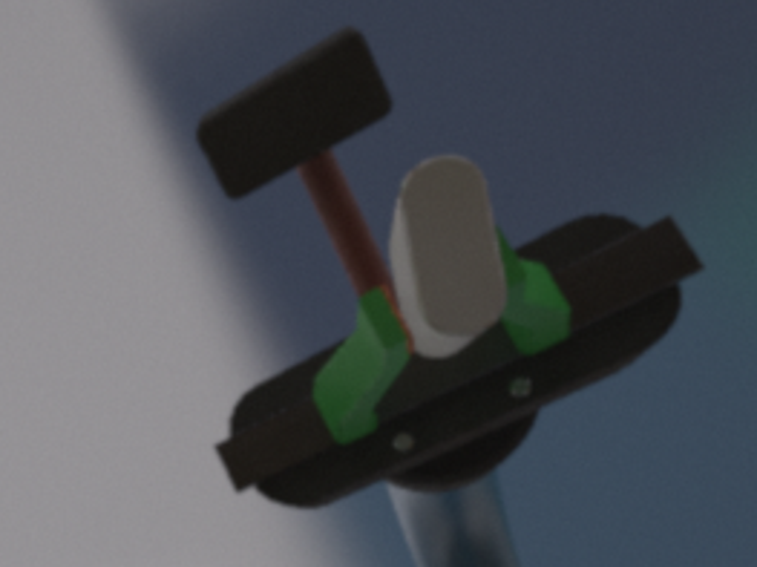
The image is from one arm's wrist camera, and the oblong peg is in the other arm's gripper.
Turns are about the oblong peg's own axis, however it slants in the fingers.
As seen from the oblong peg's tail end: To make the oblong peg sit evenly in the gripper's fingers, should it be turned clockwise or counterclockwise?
clockwise
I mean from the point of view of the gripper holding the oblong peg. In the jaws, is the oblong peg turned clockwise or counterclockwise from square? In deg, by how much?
16 degrees counterclockwise
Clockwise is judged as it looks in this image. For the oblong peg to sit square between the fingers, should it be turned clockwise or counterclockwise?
counterclockwise
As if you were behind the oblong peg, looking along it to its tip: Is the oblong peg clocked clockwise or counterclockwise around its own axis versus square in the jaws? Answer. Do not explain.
counterclockwise
